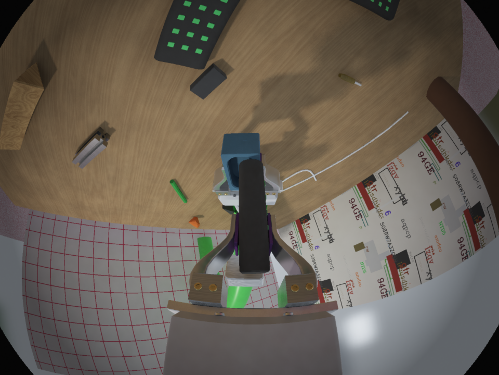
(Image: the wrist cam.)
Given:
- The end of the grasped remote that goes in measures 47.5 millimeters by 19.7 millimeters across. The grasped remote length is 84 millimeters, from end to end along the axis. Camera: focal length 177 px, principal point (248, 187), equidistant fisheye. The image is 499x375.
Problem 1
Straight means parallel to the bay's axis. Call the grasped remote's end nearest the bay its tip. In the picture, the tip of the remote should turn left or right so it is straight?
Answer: right
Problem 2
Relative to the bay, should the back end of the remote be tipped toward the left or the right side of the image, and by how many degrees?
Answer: Toward the left side, 2 degrees
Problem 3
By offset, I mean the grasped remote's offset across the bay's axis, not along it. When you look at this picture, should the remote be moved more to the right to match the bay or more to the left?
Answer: left
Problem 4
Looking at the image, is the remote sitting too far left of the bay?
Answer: No
